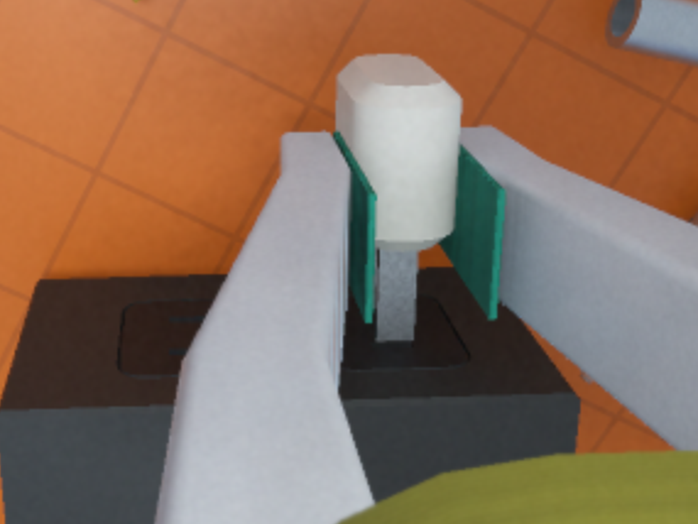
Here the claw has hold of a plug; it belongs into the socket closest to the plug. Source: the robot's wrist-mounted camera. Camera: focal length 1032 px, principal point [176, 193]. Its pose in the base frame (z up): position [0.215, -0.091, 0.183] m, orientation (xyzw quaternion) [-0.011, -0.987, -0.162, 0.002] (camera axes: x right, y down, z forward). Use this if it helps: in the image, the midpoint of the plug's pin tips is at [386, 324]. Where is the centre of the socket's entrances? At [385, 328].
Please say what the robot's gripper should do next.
It's lined up and straight, so push it straight in.

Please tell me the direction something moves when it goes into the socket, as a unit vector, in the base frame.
[-0.01, 1.00, 0.00]

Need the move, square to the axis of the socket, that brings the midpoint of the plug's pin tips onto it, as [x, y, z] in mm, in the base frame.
[0.2, 0.0, -0.3]

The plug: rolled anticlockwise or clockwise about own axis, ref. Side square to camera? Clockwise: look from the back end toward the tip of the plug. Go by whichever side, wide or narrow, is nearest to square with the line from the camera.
Anticlockwise

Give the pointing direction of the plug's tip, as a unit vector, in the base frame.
[-0.01, 1.00, 0.00]

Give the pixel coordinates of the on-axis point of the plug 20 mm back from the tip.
[390, 217]

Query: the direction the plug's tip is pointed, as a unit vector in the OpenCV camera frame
[0.03, 0.95, 0.32]

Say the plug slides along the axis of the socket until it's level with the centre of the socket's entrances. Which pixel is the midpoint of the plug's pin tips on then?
[386, 329]
